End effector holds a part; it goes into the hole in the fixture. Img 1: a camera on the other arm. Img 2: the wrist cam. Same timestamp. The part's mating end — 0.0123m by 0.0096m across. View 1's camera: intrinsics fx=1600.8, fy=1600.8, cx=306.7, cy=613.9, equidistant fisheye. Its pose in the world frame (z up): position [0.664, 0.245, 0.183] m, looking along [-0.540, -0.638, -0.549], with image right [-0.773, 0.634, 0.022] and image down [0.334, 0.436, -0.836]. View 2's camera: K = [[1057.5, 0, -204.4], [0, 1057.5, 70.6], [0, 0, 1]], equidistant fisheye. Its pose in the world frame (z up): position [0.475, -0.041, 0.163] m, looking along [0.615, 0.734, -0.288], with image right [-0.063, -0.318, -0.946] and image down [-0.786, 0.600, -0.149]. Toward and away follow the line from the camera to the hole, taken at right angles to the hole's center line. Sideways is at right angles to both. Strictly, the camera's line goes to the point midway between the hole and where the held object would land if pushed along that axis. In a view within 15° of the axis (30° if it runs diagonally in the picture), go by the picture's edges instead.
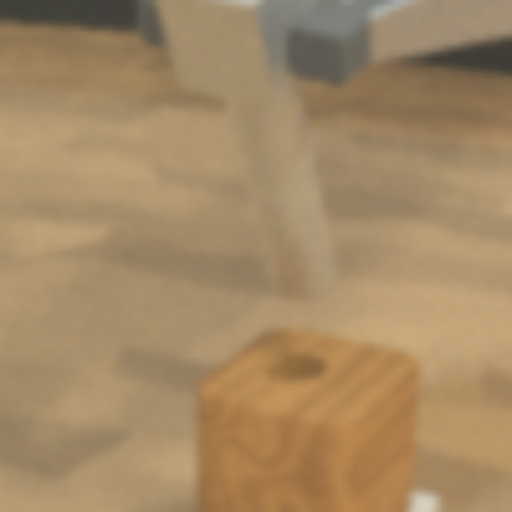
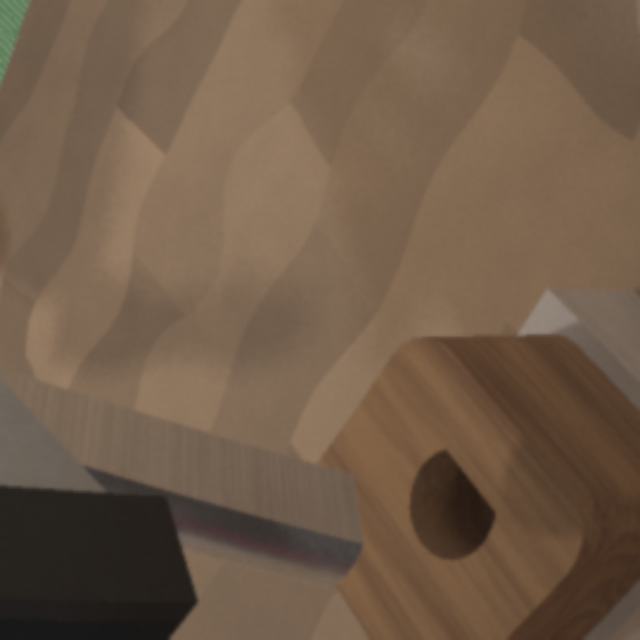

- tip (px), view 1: [301, 275]

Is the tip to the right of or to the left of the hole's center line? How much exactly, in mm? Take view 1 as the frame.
right, 1 mm

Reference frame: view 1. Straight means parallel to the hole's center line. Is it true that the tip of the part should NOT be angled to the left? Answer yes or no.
no
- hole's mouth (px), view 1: [293, 366]

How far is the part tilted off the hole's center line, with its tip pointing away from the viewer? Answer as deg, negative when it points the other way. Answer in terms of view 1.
27
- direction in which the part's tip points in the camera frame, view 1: [0.14, 0.49, 0.86]
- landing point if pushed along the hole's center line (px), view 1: [299, 367]
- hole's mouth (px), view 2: [451, 504]
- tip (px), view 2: [341, 530]
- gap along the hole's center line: 18 mm
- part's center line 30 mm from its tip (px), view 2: [76, 454]

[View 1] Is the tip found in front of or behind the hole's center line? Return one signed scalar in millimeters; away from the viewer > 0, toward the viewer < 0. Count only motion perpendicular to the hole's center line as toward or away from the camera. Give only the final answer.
0

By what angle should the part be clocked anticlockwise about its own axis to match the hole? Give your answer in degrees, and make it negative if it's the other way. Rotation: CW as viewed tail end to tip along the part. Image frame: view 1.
2
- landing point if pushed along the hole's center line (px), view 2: [446, 511]
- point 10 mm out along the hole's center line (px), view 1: [294, 317]
